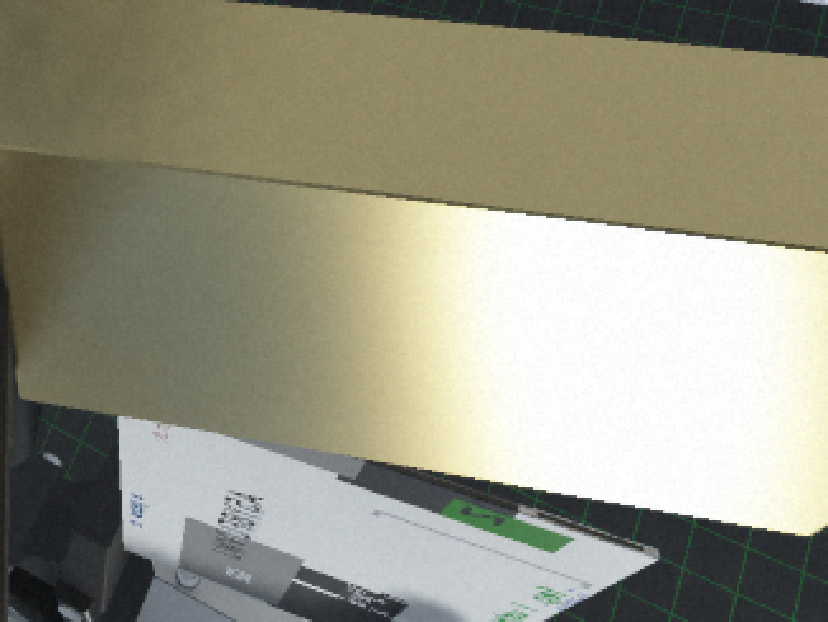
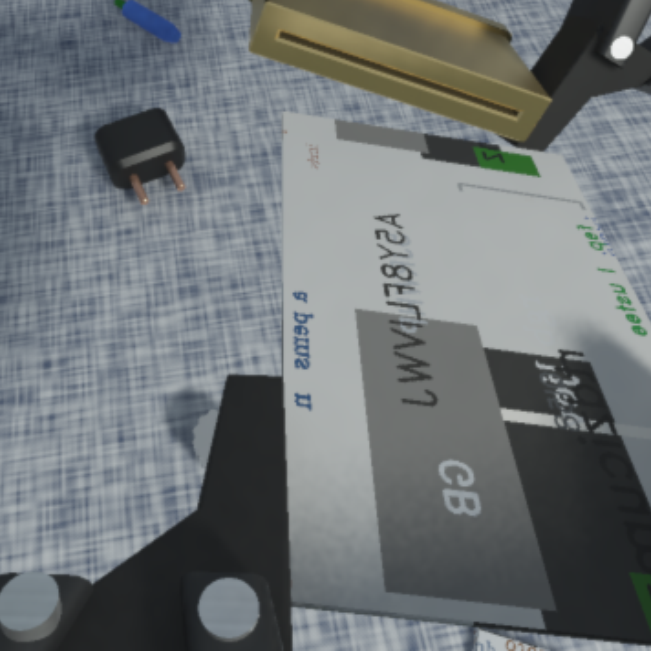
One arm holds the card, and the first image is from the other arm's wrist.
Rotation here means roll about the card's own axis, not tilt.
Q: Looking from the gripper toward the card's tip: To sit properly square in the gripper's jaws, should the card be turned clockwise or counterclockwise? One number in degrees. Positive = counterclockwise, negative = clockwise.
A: +7.9
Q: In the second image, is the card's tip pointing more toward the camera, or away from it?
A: Away
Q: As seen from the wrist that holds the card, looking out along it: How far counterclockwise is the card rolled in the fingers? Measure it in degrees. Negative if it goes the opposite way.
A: -7.9
